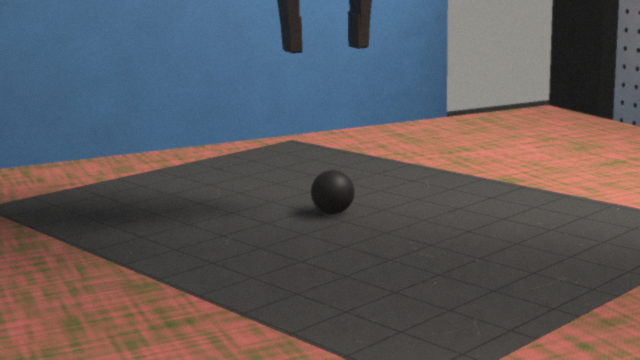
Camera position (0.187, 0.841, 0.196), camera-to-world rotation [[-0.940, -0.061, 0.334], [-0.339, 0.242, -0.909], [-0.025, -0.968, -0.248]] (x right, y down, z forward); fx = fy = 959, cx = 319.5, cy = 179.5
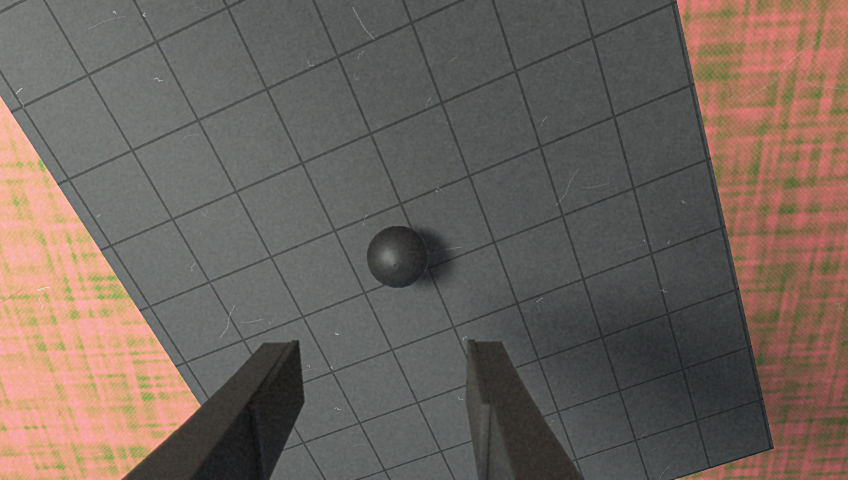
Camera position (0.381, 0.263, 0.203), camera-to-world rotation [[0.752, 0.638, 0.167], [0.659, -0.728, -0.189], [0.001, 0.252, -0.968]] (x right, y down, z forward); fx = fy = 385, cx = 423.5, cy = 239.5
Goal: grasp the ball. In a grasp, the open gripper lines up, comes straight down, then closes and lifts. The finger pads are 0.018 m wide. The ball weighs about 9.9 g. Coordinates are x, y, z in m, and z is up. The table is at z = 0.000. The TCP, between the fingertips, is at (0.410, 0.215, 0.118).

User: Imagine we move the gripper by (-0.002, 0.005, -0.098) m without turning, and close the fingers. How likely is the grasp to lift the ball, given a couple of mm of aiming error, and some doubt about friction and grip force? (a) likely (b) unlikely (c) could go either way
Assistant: c

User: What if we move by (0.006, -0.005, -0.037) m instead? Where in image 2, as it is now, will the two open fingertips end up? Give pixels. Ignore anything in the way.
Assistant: (340, 330) and (458, 330)

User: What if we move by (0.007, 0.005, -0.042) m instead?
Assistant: (363, 305) and (478, 304)
